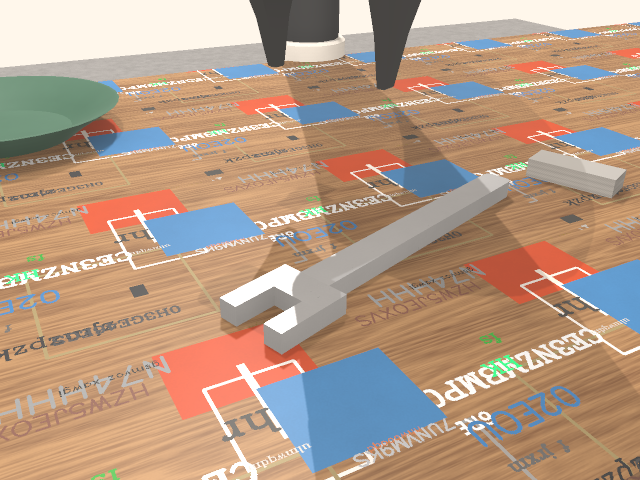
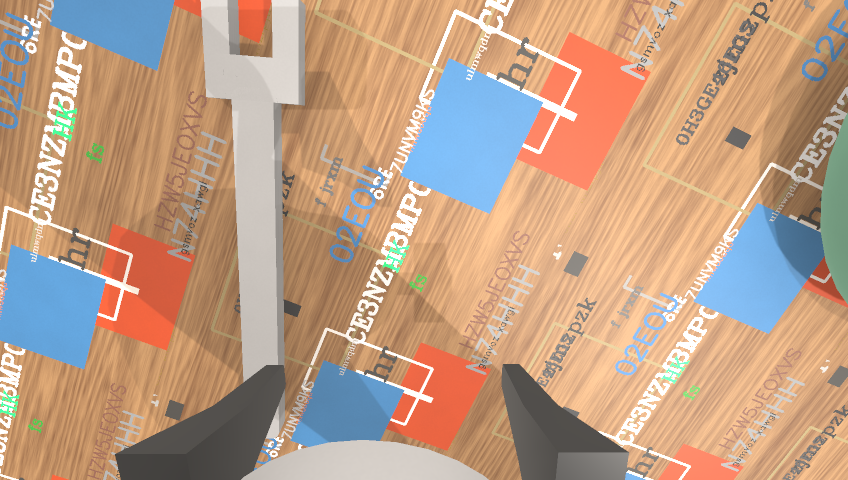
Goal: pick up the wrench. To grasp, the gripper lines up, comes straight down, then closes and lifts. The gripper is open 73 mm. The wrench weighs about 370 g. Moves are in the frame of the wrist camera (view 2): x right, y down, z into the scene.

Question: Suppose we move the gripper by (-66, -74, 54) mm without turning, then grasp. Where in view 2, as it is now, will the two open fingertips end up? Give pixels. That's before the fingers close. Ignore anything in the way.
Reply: (180, 178) and (337, 178)

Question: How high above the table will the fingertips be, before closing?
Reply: 6 mm

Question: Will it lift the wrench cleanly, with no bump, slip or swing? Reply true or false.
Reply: true

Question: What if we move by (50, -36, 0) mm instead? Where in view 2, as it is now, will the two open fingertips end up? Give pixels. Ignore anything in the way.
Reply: (432, 268) and (649, 267)

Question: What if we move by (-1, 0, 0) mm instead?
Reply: (280, 374) and (497, 374)
